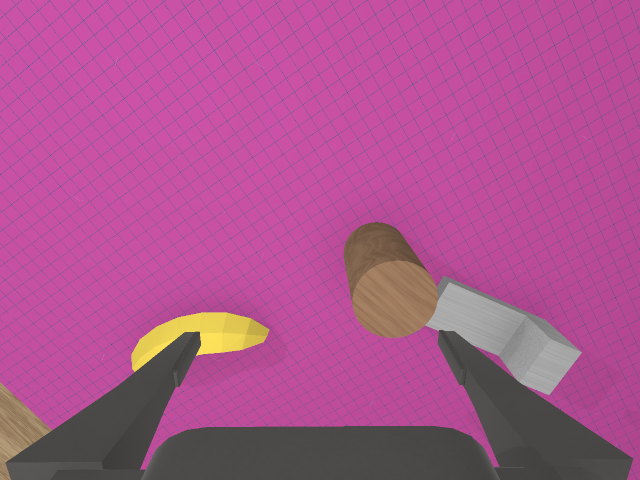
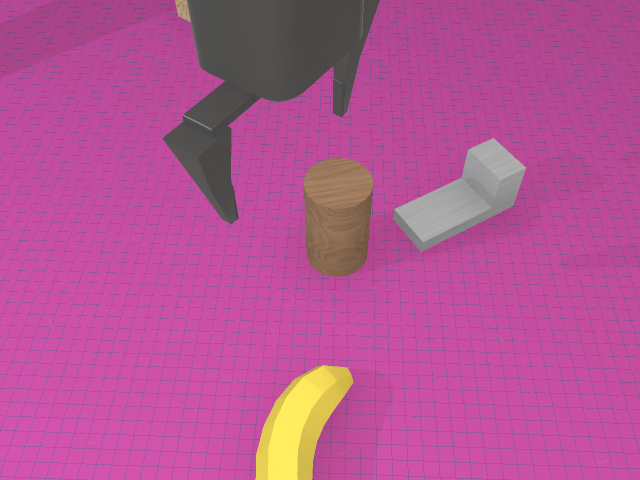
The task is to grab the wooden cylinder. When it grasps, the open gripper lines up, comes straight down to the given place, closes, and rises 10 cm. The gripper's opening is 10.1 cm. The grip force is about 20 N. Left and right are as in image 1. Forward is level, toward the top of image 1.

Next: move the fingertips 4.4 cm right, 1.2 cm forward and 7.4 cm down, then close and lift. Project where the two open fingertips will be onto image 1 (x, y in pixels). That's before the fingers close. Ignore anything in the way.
(308, 252) and (476, 251)

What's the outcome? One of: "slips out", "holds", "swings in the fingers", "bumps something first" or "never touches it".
slips out
